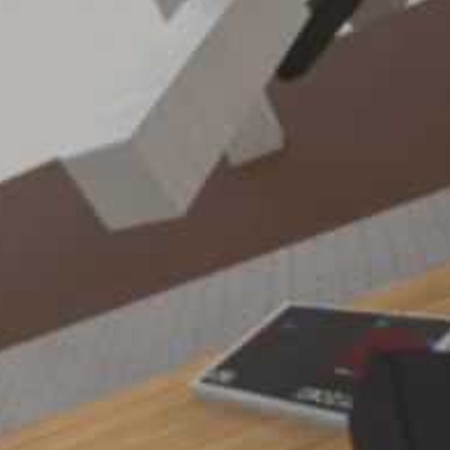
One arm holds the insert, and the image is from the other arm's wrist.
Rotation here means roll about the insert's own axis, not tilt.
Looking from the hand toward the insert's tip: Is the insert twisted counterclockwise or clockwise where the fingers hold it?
Counterclockwise

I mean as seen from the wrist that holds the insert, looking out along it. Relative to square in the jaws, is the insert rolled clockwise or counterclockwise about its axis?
Counterclockwise

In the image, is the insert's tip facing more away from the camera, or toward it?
Toward

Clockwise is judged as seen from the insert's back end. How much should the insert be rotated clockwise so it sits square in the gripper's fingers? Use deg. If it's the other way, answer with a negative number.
8
